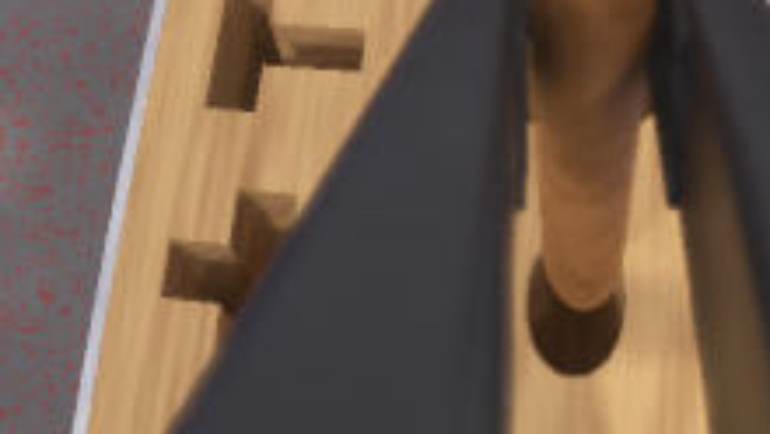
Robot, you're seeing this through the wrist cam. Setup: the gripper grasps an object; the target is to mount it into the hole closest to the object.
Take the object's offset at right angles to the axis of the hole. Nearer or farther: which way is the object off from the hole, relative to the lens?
Farther
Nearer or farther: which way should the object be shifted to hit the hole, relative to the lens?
Nearer
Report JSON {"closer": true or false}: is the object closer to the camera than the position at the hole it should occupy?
{"closer": false}
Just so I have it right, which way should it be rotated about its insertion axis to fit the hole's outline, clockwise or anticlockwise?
Clockwise
